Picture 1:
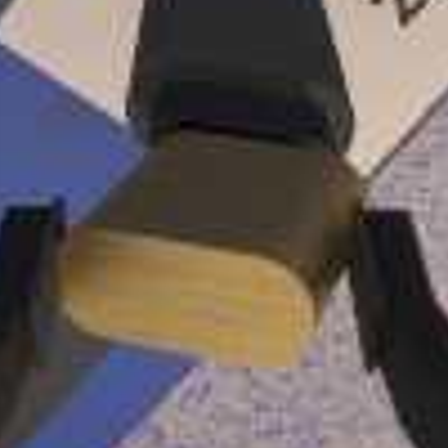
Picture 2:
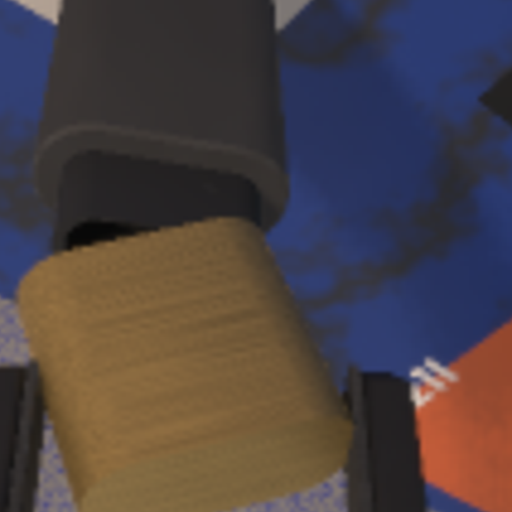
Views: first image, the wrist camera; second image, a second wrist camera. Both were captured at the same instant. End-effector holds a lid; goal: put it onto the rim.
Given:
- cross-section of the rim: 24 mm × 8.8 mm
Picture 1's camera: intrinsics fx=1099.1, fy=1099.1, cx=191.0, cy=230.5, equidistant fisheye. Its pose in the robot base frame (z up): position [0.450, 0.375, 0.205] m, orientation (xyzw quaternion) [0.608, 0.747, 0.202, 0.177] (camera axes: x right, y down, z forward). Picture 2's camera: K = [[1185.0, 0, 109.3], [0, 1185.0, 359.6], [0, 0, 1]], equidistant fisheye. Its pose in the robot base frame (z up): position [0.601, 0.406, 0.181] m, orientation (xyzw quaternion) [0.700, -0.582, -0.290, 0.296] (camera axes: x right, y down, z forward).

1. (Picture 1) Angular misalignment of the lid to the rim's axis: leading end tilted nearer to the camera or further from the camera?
further
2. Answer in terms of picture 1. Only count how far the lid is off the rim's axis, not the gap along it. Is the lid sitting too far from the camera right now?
Yes
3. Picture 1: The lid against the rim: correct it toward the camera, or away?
toward the camera
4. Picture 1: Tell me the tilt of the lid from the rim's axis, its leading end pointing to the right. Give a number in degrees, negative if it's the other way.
+18.2
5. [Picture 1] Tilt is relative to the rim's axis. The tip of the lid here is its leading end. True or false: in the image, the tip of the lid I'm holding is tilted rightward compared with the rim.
True
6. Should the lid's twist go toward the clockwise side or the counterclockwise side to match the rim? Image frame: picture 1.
clockwise
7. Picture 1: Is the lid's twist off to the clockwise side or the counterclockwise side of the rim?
counterclockwise
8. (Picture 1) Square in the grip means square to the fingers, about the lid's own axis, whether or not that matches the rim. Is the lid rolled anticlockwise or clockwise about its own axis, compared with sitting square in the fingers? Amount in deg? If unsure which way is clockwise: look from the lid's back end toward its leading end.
0.6° clockwise
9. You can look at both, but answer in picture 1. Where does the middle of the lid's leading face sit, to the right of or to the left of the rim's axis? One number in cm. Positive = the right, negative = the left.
+0.14
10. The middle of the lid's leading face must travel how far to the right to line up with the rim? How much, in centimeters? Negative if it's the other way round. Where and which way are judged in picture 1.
-0.14
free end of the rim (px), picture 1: (243, 160)
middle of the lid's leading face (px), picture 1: (256, 189)
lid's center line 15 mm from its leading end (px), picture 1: (217, 244)
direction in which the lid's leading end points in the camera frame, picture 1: [0.34, -0.44, 0.84]
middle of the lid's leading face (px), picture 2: (141, 274)
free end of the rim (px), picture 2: (157, 255)
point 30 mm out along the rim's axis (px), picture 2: (146, 473)
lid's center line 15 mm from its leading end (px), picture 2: (183, 380)
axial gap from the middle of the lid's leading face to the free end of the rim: 0.46 cm
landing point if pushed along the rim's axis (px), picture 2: (143, 245)
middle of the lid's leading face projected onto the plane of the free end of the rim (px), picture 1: (255, 171)
